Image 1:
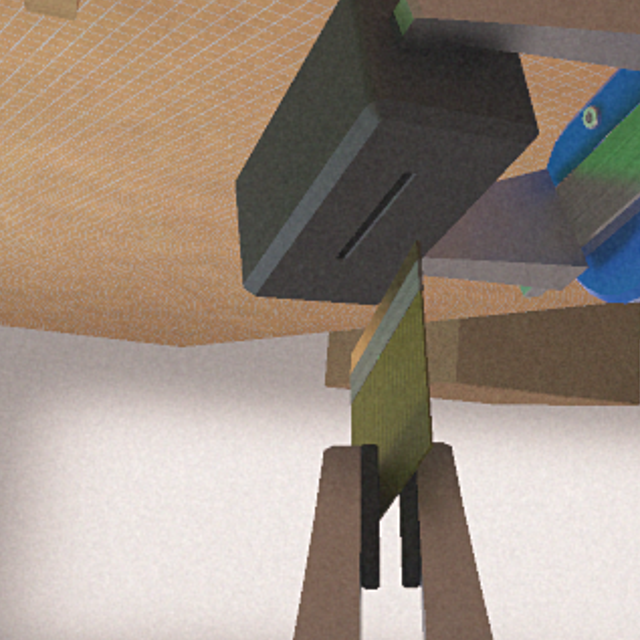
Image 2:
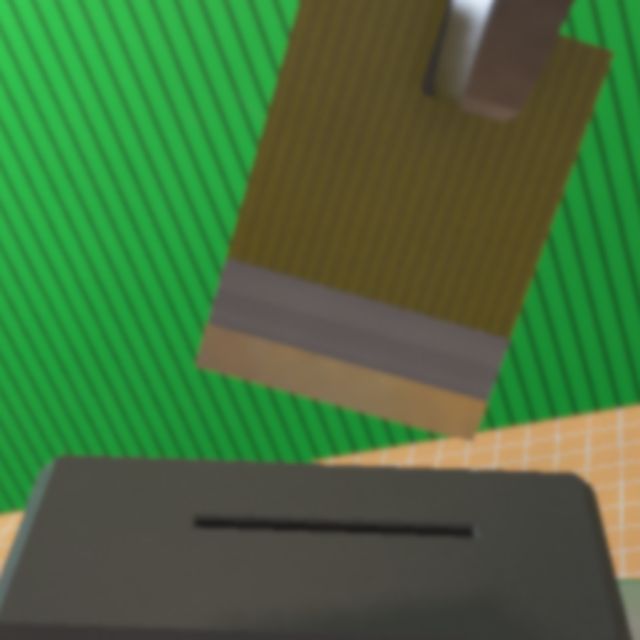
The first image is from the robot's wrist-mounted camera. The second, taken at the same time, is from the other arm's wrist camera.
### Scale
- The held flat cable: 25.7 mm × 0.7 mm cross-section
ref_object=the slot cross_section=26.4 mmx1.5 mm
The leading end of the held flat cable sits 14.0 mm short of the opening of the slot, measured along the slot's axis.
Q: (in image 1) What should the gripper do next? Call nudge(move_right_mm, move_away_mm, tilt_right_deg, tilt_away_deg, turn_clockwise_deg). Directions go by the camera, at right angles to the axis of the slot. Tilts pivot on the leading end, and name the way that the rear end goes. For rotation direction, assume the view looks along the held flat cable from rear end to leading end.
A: nudge(0.1, -0.2, 5, 21, 1)
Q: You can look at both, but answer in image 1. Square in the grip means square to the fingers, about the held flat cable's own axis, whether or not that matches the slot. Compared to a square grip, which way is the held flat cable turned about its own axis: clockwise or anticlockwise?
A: Clockwise
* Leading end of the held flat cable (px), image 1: (383, 301)
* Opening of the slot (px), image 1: (372, 219)
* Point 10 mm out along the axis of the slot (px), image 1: (381, 276)
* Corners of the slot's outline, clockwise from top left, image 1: (405, 173), (414, 174), (343, 260), (335, 259)
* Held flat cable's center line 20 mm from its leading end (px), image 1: (386, 405)
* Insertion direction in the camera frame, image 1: [-0.15, -0.87, 0.47]
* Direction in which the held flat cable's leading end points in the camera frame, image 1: [-0.03, -0.66, 0.75]
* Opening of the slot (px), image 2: (335, 526)
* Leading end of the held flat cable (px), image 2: (336, 403)
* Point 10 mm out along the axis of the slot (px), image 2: (337, 440)
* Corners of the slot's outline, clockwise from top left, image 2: (196, 516), (474, 525), (475, 535), (194, 526)
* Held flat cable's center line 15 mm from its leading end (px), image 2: (387, 244)
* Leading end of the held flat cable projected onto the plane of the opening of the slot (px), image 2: (332, 525)
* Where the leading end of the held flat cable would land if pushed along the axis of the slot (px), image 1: (371, 220)
